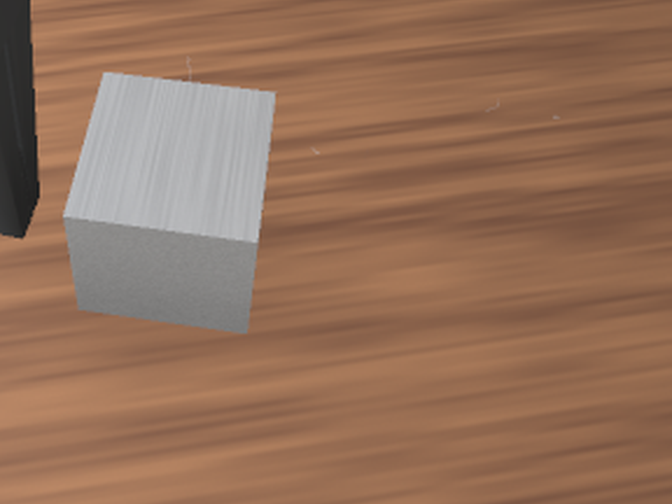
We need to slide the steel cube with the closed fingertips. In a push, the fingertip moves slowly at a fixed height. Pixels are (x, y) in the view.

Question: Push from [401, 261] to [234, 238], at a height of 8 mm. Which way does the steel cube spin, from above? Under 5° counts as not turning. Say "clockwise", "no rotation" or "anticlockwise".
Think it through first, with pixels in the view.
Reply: In the view, it goes mostly left.
The center of mass is at [175, 202]. Projected to the push's height, it's at [175, 233].
The push's line passes through the center of mass.
Pushing left, through the center of mass, slides it with almost no turn.
Answer: no rotation
